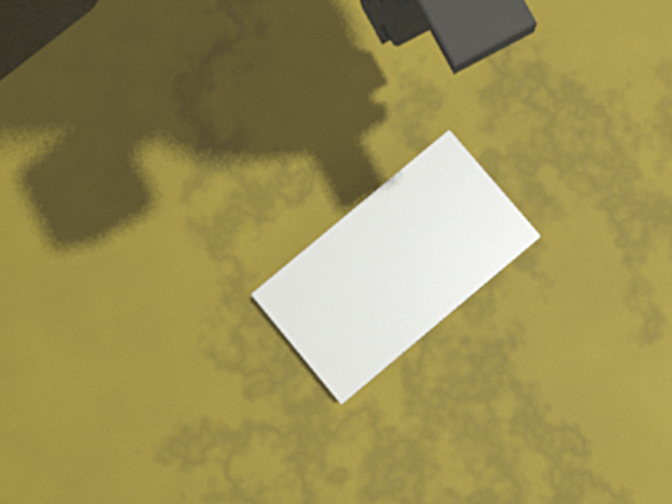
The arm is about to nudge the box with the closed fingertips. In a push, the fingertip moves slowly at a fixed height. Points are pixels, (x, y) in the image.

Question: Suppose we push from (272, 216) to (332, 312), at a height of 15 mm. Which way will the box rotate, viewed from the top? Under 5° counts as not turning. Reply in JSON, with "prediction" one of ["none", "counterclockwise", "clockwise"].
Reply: {"prediction": "counterclockwise"}
